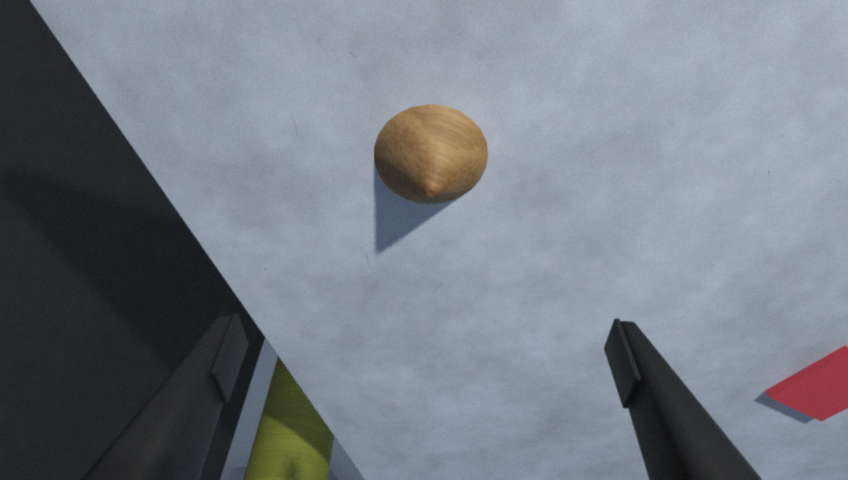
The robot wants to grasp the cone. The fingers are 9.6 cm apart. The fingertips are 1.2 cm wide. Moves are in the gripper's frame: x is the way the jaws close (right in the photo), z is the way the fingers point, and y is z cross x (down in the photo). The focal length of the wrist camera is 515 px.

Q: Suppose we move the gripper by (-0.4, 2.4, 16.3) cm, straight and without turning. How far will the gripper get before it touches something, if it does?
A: About 15.9 cm

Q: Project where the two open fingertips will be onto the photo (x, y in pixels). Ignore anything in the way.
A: (330, 122) and (509, 124)

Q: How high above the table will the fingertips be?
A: -0.6 cm
